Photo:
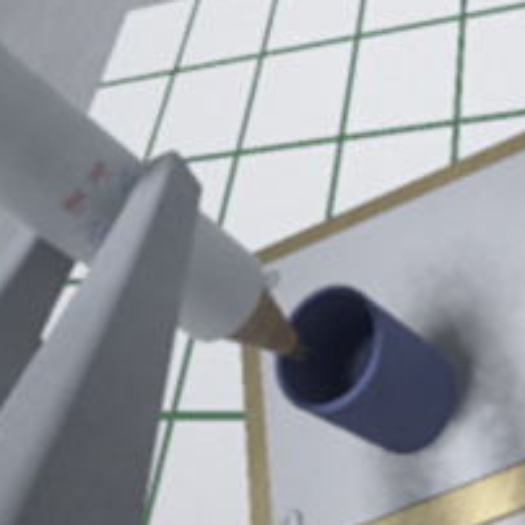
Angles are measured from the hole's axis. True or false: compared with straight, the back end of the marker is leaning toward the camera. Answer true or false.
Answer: false

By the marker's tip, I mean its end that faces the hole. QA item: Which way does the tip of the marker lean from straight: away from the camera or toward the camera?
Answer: The tip leans 4° toward the camera.

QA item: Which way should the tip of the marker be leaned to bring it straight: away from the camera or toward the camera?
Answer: The tip should be leaned 4° away from the camera.

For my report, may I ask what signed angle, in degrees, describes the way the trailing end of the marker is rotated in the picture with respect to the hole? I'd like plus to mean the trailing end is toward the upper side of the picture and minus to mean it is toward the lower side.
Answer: +4°

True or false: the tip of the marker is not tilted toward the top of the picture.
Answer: True

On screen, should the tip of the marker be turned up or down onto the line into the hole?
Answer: up

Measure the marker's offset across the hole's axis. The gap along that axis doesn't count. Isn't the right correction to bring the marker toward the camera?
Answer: Yes

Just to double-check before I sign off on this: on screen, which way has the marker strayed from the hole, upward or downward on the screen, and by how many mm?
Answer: Downward, 4.0 mm

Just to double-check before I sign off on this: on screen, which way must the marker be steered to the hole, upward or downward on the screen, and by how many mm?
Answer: Upward, 4.0 mm
